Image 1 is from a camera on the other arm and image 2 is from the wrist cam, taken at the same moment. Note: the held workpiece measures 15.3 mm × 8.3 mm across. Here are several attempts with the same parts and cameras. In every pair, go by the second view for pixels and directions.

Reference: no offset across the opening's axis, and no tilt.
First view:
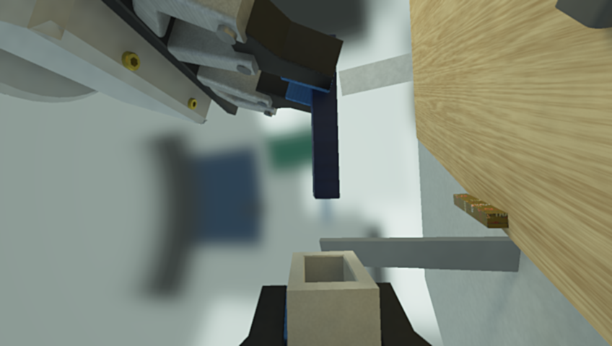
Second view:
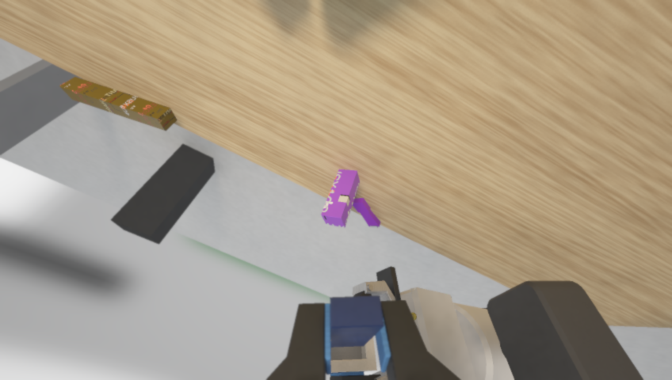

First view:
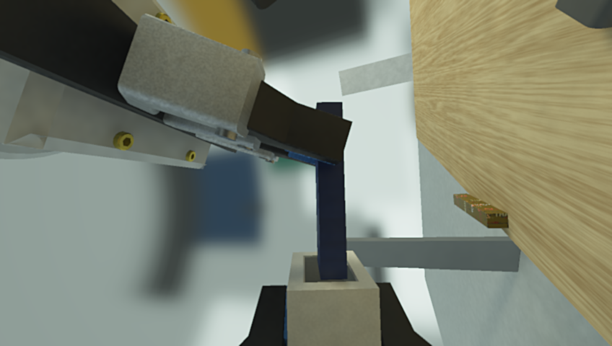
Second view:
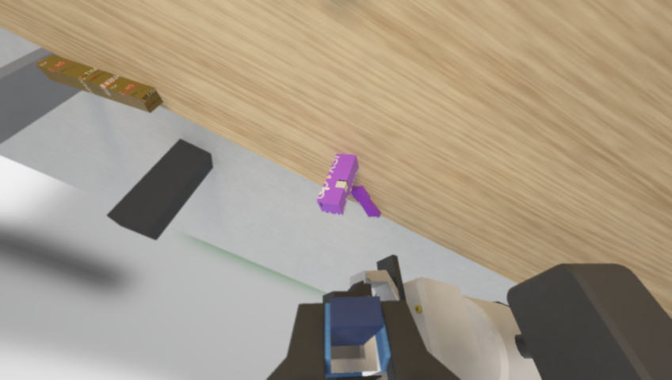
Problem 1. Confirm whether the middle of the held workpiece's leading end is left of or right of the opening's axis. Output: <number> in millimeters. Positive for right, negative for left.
3.4

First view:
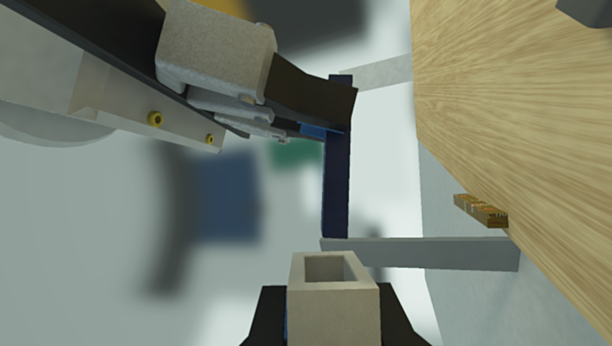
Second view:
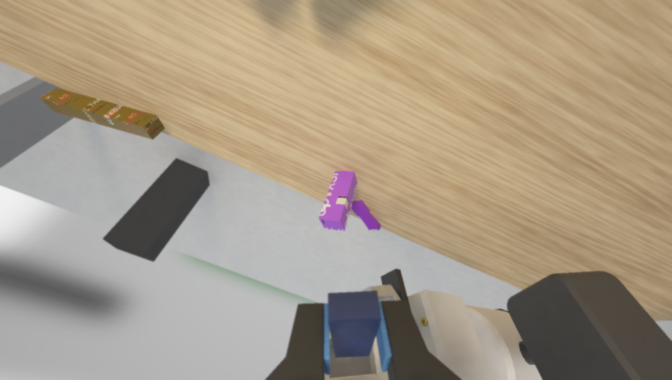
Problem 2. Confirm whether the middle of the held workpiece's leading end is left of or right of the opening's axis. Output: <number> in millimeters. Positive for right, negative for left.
-0.2

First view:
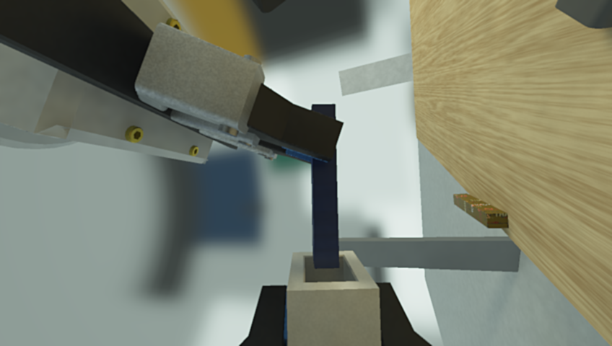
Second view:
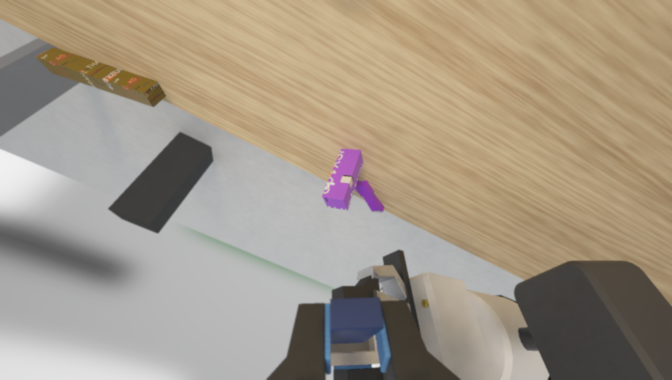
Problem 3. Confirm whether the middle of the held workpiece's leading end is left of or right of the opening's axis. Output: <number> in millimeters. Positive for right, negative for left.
-1.8

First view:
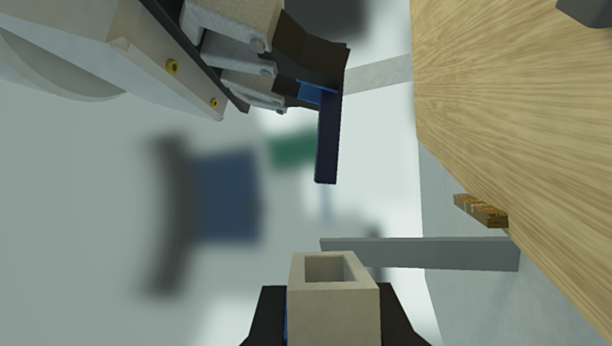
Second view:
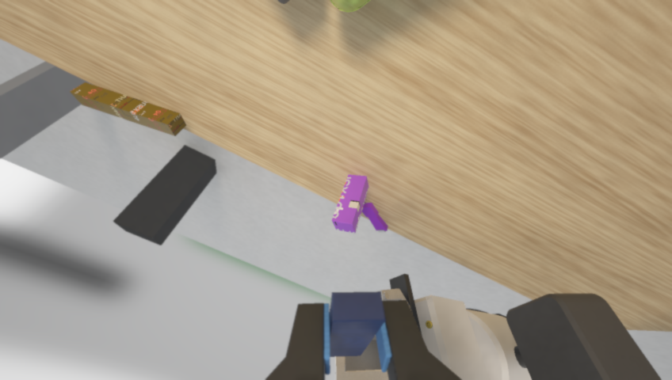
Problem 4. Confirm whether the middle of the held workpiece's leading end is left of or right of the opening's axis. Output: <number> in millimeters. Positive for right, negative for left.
-13.5
